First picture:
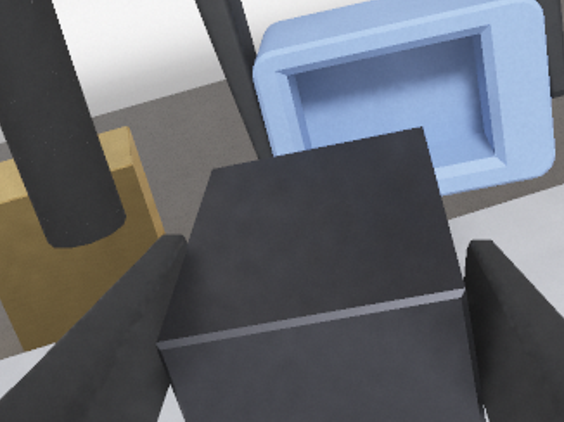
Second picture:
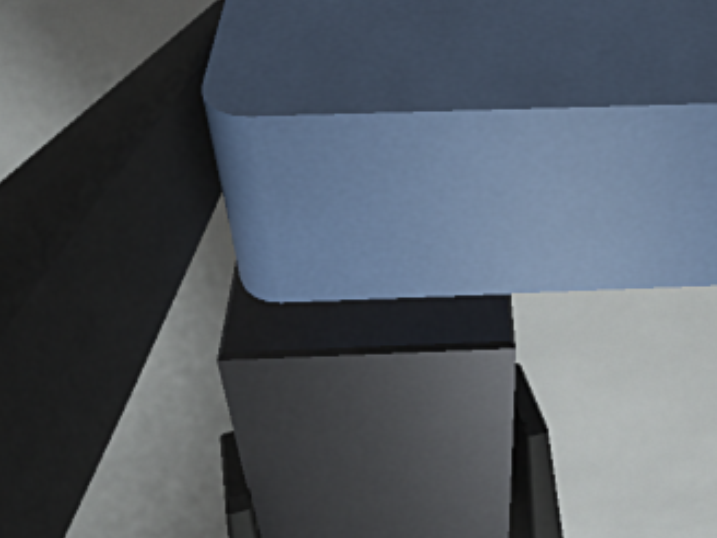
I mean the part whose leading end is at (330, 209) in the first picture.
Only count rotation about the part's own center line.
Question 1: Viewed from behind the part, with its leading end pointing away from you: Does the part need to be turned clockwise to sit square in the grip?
Yes
